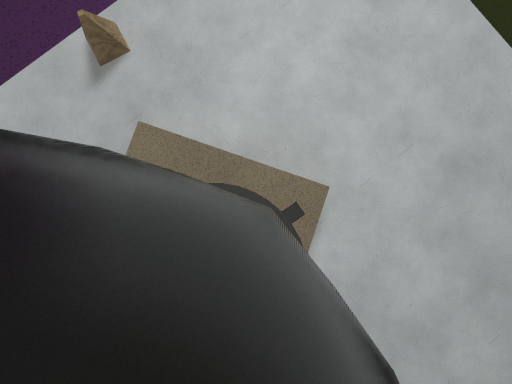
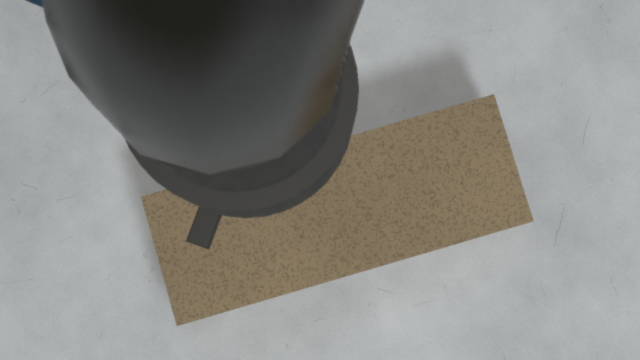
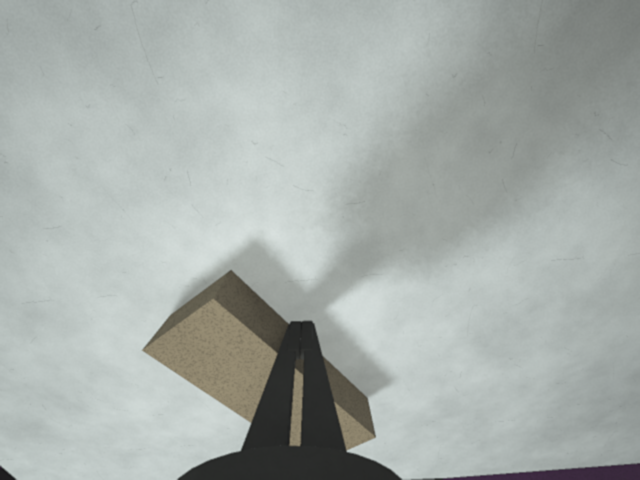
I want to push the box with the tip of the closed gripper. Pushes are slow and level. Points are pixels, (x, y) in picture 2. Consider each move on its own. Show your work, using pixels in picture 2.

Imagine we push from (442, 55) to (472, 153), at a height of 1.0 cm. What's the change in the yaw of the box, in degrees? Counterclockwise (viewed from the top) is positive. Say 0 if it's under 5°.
Center of mass: (336, 210)
Looking along the push, its line passes 7.0 cm left of the center of mass.
Pushing on the left turns it clockwise.
Answer: -17

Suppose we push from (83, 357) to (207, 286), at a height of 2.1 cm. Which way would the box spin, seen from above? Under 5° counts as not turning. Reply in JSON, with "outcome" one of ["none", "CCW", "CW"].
Center of mass: (336, 210)
Looking along the push, its line passes 0.1 cm right of the center of mass.
That leaves almost no lever to turn it.
Answer: {"outcome": "none"}

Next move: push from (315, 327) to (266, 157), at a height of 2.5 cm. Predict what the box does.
Center of mass: (336, 210)
Looking along the push, its line passes 2.4 cm left of the center of mass.
Pushing on the left turns it clockwise.
Answer: It slides, and turns clockwise by about 40° (seen from above).

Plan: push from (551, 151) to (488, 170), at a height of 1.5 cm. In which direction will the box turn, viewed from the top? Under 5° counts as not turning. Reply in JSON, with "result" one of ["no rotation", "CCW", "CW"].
Center of mass: (336, 210)
Looking along the push, its line passes 0.2 cm left of the center of mass.
That leaves almost no lever to turn it.
Answer: {"result": "no rotation"}

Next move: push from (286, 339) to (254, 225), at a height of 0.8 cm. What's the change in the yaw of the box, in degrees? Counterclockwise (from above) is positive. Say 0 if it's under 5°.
Center of mass: (336, 210)
Looking along the push, its line passes 3.9 cm left of the center of mass.
Pushing on the left turns it clockwise.
Answer: -26
